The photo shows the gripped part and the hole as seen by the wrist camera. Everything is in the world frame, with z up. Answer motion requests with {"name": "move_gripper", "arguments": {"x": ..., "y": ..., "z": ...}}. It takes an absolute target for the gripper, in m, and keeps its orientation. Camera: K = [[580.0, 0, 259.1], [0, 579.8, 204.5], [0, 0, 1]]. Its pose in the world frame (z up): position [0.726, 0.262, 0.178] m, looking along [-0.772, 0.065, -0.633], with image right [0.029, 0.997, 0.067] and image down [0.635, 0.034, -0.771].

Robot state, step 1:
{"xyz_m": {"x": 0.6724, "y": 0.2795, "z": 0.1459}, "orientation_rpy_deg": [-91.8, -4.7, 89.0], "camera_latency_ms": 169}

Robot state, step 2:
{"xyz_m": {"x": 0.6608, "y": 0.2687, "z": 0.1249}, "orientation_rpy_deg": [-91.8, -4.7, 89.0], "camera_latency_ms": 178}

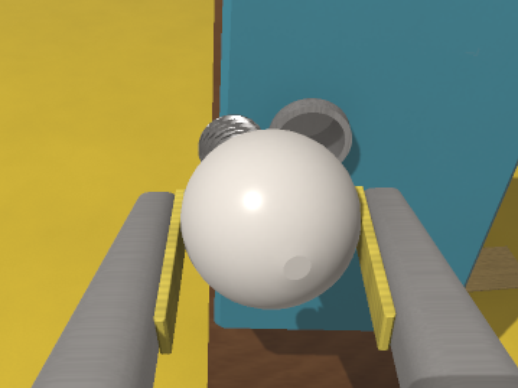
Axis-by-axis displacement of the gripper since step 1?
{"x": -0.0116, "y": -0.0108, "z": -0.0210}
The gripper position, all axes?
{"x": 0.6608, "y": 0.2687, "z": 0.1249}
